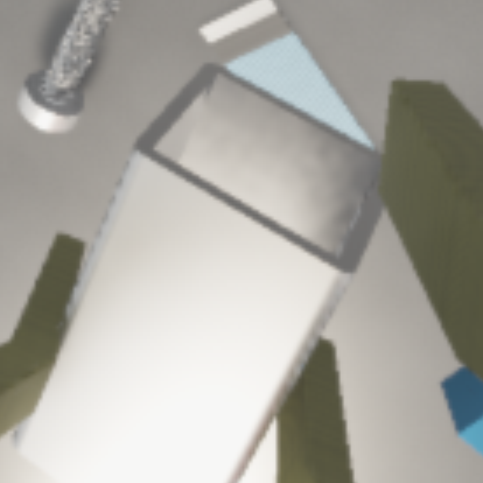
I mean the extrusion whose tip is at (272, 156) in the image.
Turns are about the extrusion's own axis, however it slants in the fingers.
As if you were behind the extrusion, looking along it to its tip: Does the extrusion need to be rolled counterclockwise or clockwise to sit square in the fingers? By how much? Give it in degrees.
17° clockwise
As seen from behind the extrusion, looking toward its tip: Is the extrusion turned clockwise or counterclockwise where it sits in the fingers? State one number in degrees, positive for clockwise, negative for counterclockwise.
-17
